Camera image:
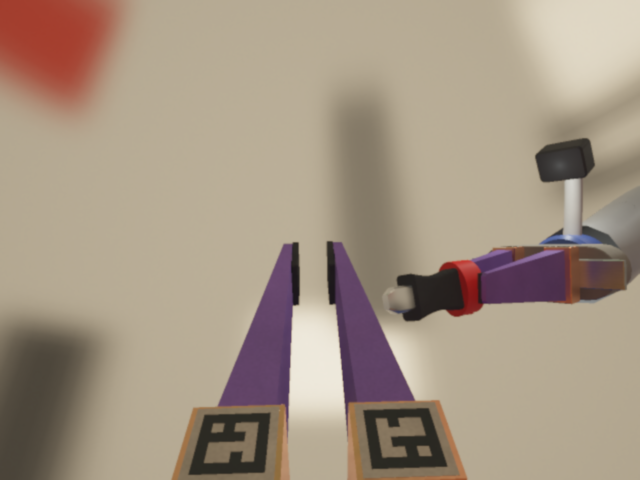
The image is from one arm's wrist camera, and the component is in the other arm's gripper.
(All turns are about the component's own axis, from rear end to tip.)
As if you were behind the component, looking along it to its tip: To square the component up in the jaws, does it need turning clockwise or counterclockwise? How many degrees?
Counterclockwise, 10.0°
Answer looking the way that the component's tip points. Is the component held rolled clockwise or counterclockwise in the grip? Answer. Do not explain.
Clockwise
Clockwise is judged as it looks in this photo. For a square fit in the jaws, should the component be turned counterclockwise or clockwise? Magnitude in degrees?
Clockwise, 10.0°
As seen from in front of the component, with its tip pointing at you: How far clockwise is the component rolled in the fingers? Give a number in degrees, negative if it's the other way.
-10.0
